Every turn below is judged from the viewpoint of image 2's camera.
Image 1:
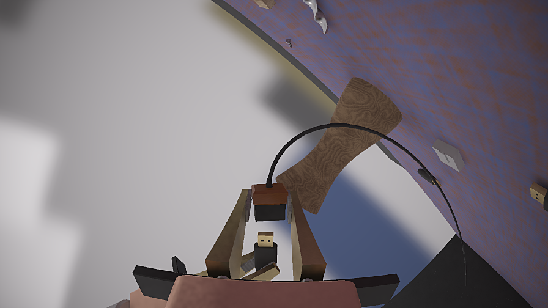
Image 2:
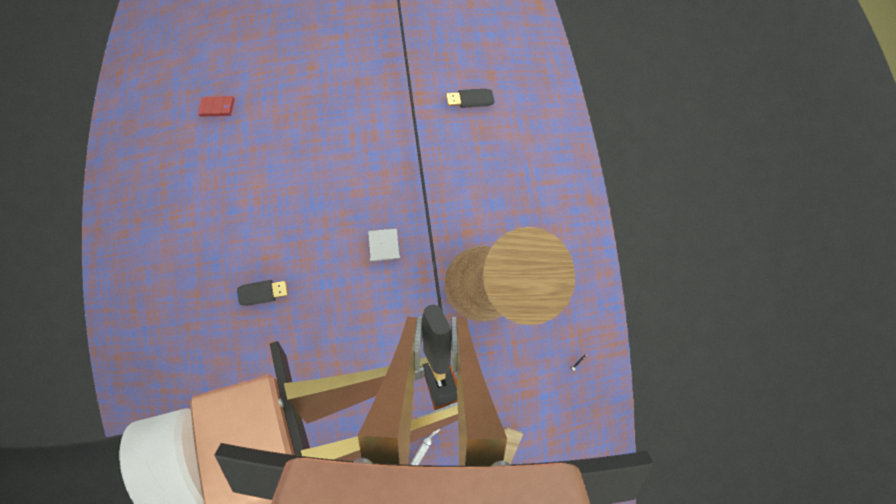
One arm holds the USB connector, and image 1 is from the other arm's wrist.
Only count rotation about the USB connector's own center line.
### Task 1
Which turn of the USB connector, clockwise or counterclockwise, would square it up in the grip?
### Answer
Clockwise

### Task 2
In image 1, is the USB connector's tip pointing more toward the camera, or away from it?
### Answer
Toward
